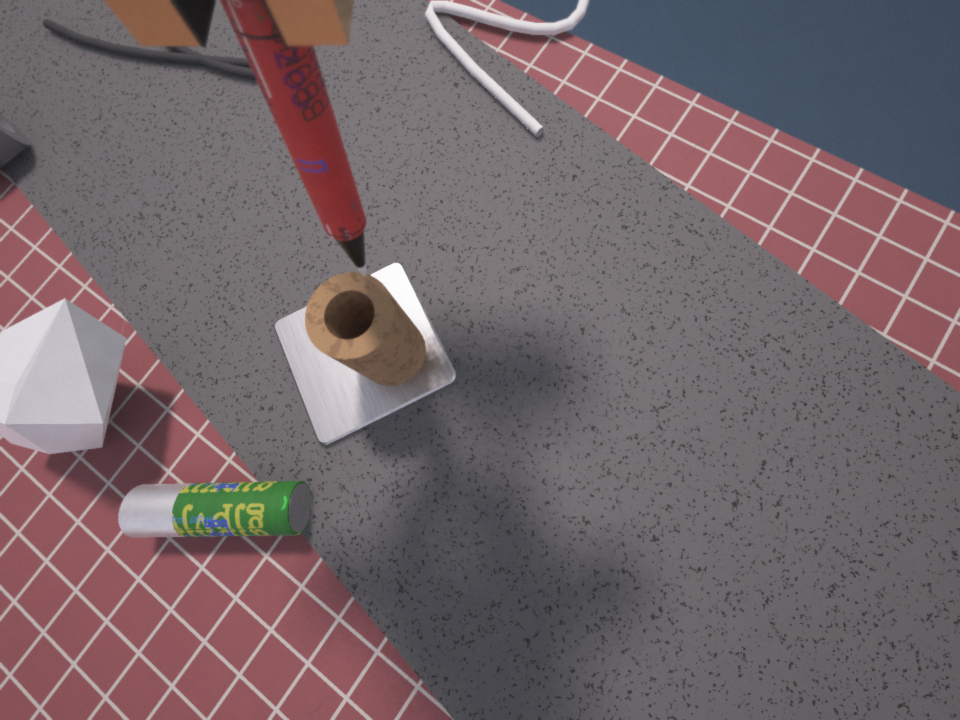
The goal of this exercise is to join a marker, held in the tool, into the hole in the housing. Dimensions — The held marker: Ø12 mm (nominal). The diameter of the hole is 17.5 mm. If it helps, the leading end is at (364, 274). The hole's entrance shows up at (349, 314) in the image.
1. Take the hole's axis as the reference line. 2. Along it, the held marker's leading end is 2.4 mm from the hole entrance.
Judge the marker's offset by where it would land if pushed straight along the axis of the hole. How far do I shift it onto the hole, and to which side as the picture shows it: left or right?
5.3 mm to the left
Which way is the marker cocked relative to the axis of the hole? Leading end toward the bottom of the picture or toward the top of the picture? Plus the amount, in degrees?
down, 7°
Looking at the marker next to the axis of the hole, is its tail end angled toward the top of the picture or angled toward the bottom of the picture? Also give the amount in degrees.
up, 7°
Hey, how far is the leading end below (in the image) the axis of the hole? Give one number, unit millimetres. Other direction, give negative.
-13.3
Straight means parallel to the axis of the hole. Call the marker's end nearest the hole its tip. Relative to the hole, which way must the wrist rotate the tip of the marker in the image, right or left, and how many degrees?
Right, 7 degrees
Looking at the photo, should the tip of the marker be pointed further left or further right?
It should be pointed further right.
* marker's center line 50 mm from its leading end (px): (322, 163)
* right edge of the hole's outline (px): (374, 313)
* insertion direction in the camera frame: [0.09, 0.22, 0.97]
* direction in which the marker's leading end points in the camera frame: [-0.04, 0.35, 0.94]
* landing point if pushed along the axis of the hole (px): (366, 277)
